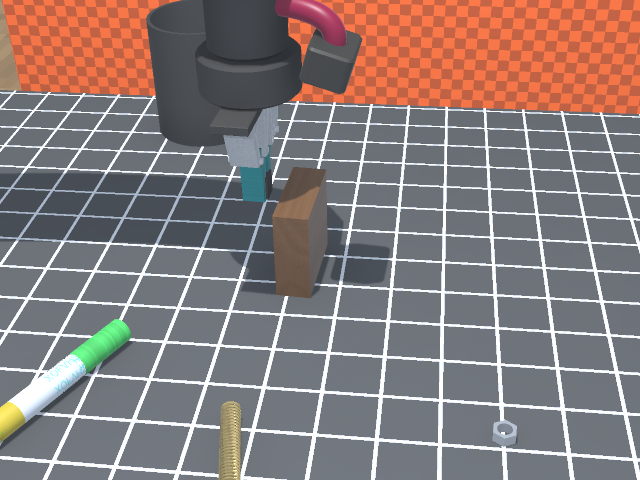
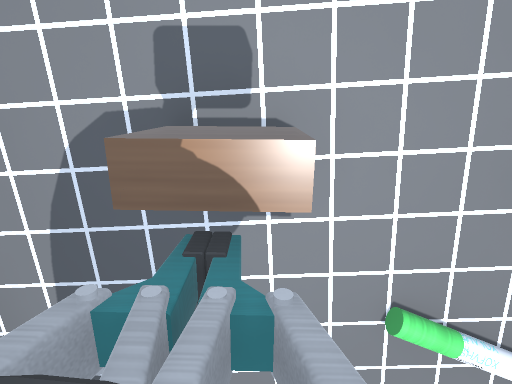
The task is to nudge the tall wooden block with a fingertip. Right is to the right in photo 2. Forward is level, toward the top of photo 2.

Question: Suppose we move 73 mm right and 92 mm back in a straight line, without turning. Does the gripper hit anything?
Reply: No.
